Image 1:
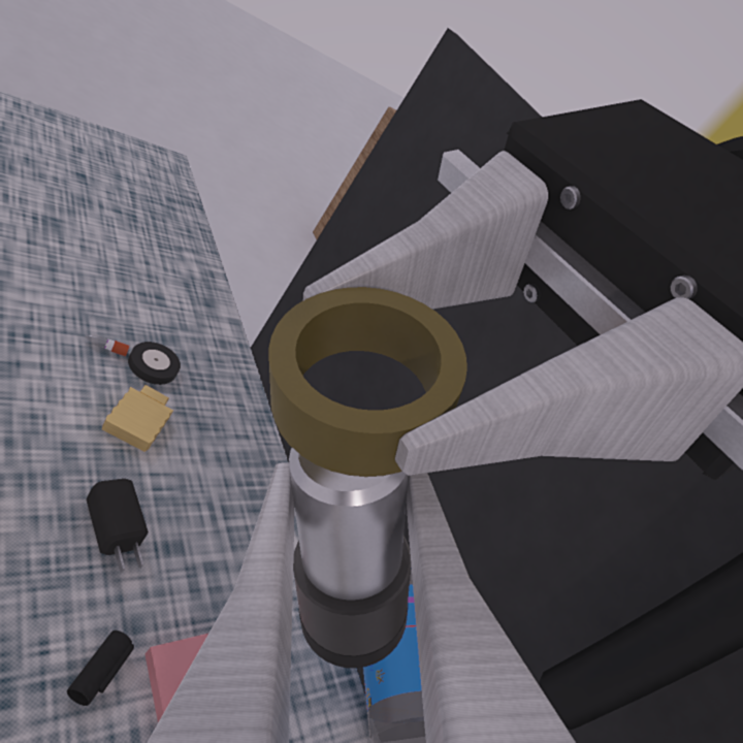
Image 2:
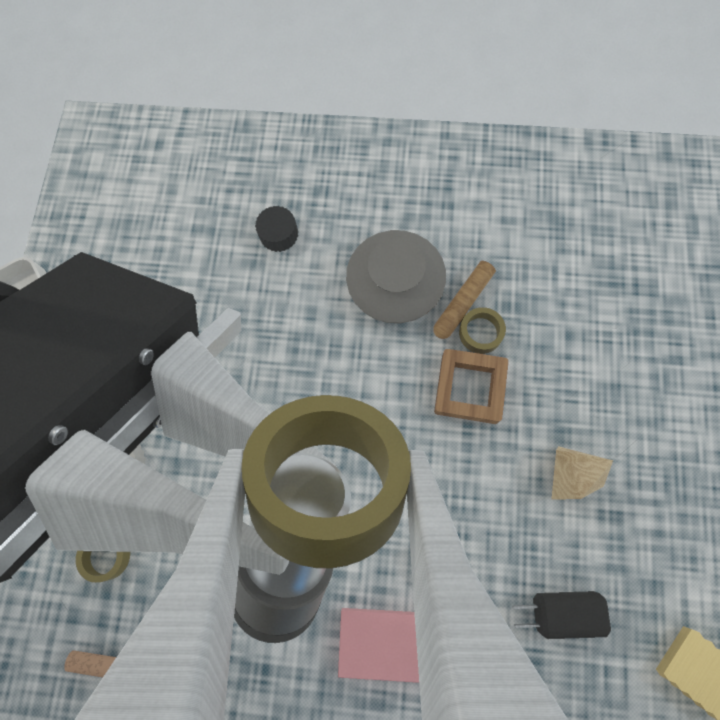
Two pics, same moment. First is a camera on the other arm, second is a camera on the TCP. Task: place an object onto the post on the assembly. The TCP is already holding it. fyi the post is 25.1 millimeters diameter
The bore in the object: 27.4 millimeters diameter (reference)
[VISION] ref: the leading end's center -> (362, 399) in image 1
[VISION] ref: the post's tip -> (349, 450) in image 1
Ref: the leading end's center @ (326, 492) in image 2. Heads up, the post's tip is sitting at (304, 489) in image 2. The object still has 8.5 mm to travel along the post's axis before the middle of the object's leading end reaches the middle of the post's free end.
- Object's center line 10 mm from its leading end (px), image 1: (366, 366)
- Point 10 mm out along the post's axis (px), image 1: (348, 416)
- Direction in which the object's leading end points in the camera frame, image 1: [-0.10, 0.65, 0.75]
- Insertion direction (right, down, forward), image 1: [0.00, 0.75, 0.66]
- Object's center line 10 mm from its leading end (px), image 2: (326, 470)
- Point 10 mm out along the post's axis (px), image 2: (310, 468)
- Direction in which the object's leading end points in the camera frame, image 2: [-0.05, 0.68, 0.74]
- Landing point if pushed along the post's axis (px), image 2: (320, 510)
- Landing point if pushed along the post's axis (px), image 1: (362, 428)
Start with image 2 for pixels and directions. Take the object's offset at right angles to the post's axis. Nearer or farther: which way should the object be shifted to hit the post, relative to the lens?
Farther
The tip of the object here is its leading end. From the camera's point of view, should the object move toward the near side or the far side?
Toward the far side.
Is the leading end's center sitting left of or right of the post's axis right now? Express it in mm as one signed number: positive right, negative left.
5.4
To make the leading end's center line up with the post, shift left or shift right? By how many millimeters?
Left, 5.4 mm
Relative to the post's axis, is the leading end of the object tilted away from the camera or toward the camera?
Away
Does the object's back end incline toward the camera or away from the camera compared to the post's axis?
Toward
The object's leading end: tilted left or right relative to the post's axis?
Right
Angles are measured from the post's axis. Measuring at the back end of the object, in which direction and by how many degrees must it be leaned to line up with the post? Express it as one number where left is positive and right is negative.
-9°
